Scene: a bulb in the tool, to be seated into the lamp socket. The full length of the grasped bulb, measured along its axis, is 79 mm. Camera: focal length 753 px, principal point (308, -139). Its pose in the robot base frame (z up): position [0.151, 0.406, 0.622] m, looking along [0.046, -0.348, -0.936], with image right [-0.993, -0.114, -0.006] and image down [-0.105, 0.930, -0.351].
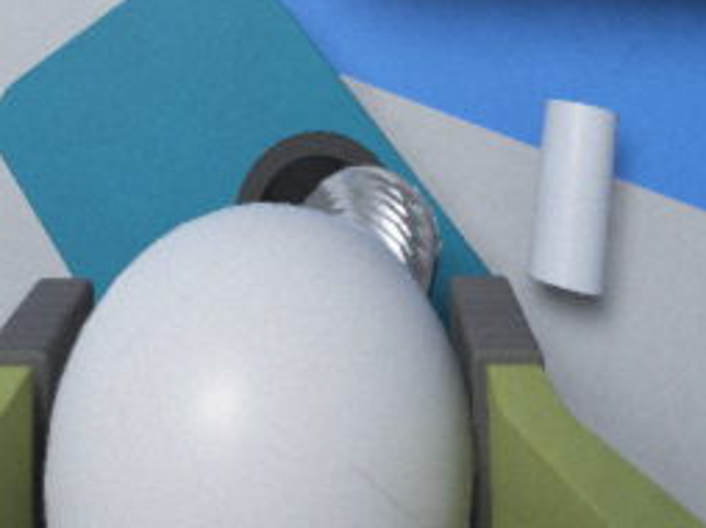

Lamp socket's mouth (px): (318, 221)
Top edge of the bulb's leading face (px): (366, 168)
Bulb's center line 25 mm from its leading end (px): (335, 300)
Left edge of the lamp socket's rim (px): (256, 221)
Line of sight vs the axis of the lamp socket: 5°
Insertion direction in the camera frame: [0.01, 0.35, 0.94]
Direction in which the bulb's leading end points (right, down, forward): [0.31, 0.07, 0.95]
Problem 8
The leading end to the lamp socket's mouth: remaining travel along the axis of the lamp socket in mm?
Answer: Unclear when looking along the axis: roughly 25 to 45 mm. A side view would help.
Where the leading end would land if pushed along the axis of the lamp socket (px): (362, 219)
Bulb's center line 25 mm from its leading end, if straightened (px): (384, 252)
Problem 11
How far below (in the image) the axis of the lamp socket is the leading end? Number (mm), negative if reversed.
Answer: 0
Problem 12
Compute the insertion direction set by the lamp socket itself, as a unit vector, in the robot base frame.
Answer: [0.00, 0.00, -1.00]
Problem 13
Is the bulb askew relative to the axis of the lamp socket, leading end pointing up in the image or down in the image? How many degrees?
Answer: 16° up
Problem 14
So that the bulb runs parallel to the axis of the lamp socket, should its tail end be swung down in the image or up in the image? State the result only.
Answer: Up
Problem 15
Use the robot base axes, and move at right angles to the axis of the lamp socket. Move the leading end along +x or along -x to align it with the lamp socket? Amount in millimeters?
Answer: 10 mm +x
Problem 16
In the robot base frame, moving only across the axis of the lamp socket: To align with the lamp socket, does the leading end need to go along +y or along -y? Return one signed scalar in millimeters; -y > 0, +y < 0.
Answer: -2
